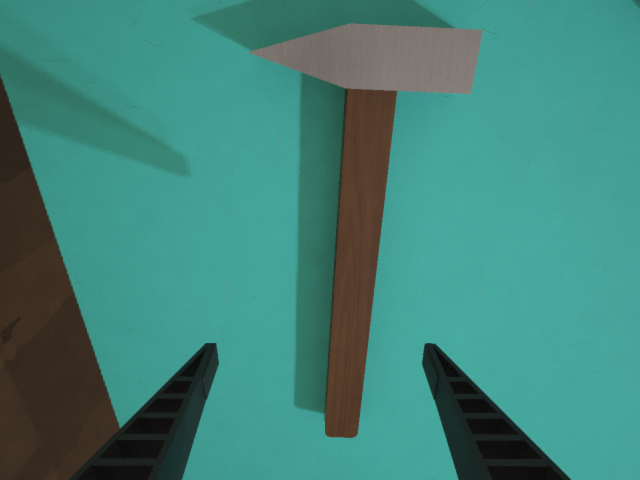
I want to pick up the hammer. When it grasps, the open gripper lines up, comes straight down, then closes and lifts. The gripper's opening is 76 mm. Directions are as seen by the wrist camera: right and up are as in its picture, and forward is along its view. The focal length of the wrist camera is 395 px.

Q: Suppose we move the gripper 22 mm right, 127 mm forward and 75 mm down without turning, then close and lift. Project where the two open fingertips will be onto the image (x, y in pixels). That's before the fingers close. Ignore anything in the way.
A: [297, 409] and [407, 409]

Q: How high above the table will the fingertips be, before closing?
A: 8 mm

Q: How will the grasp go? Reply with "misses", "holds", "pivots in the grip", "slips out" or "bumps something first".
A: pivots in the grip

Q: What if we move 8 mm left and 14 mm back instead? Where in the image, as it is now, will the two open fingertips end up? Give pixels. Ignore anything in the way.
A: [184, 365] and [411, 365]

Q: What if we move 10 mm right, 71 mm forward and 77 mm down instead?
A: [268, 455] and [406, 455]

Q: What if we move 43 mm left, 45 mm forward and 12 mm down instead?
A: [153, 351] and [310, 351]

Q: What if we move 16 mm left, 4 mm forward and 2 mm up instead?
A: [178, 345] and [379, 345]
